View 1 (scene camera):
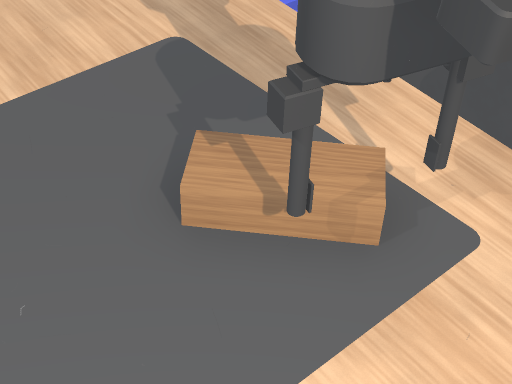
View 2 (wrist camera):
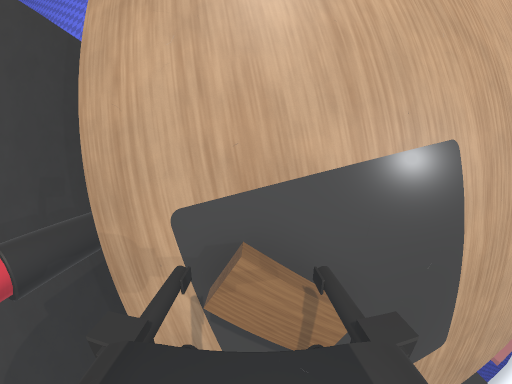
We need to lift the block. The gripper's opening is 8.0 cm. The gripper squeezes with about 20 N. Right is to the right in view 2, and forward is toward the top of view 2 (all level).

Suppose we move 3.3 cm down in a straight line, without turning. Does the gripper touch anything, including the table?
No.
